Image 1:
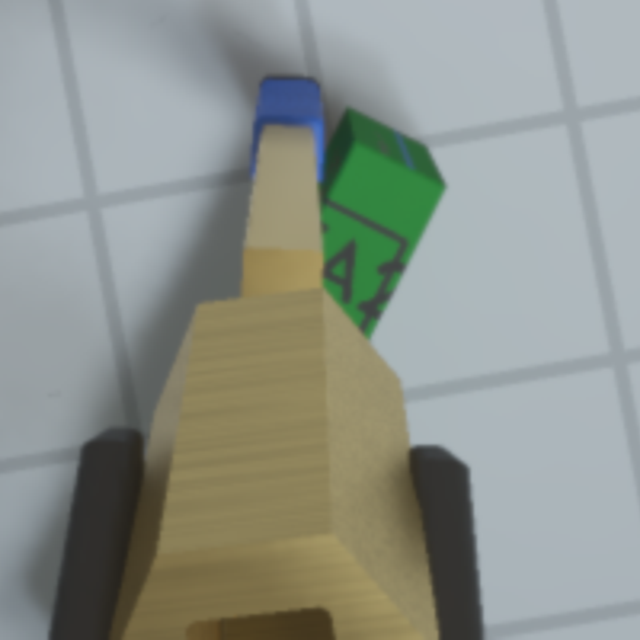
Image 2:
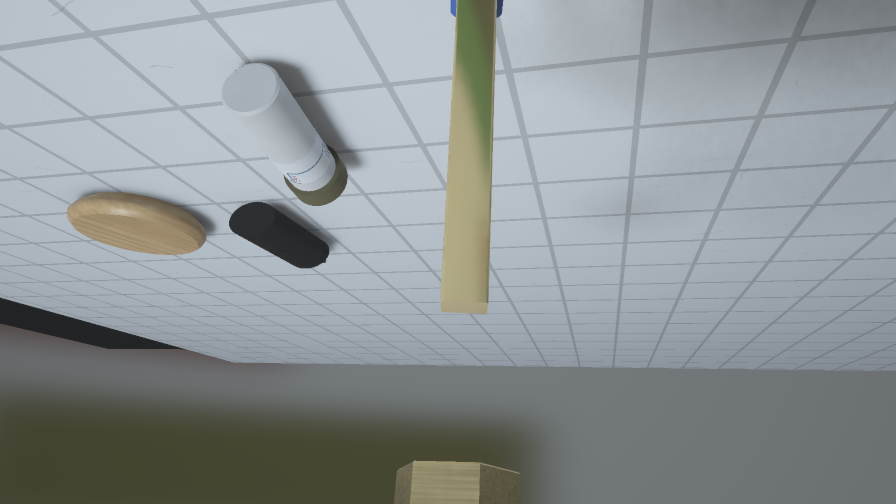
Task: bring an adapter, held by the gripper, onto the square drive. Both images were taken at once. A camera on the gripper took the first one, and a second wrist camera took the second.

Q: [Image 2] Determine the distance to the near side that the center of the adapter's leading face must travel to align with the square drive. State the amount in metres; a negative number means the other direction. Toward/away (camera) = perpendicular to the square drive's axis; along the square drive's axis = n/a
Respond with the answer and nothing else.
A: 0.0001
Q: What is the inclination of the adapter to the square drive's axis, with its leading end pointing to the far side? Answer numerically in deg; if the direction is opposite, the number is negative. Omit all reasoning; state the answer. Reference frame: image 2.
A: 9
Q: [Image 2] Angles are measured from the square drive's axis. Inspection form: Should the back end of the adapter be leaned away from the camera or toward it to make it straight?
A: The back end should be leaned 9° away from the camera.
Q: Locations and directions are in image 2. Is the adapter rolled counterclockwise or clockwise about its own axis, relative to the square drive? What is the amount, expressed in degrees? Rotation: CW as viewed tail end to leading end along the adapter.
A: 11 degrees counterclockwise
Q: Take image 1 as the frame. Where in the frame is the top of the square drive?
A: (281, 288)
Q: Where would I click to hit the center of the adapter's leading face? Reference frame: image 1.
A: (277, 393)
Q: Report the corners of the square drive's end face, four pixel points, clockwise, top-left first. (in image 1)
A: (243, 246), (323, 250), (319, 330), (240, 326)
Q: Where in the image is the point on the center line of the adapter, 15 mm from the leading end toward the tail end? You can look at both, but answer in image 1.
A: (274, 496)
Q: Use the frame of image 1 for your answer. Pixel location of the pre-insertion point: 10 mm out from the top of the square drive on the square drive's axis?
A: (280, 317)
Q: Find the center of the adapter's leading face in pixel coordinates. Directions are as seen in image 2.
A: (457, 470)
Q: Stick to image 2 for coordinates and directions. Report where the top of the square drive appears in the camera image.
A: (464, 307)
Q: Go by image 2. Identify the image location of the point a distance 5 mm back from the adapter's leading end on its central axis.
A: (456, 499)
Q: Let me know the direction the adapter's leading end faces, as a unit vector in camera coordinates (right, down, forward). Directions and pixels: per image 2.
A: [0.06, -0.88, 0.47]
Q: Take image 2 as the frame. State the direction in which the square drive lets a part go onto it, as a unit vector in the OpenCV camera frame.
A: [0.05, -0.95, 0.32]
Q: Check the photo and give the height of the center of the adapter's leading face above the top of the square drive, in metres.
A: 0.0312
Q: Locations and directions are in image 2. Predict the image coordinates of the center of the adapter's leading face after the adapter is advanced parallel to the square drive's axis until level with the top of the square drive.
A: (464, 307)
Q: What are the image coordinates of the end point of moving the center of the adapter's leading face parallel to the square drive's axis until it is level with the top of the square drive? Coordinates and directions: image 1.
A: (281, 287)
